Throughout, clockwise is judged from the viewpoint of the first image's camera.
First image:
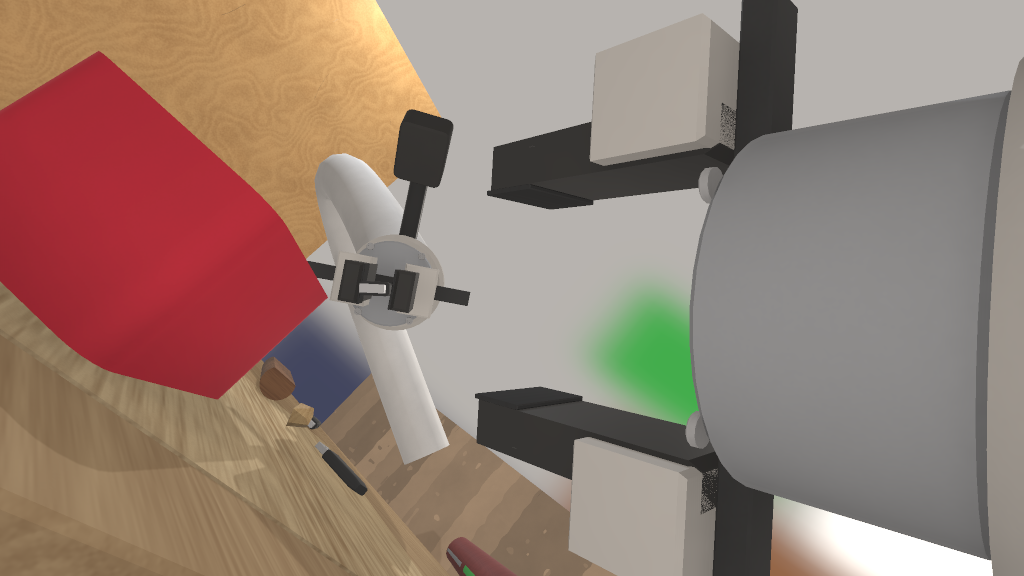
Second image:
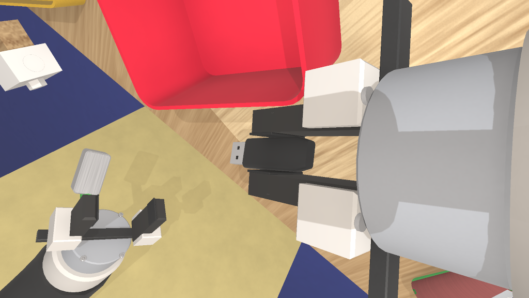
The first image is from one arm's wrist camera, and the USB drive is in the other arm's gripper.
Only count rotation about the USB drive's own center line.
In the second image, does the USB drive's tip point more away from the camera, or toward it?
Away

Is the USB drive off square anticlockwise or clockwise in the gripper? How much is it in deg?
Anticlockwise, 8.2 degrees
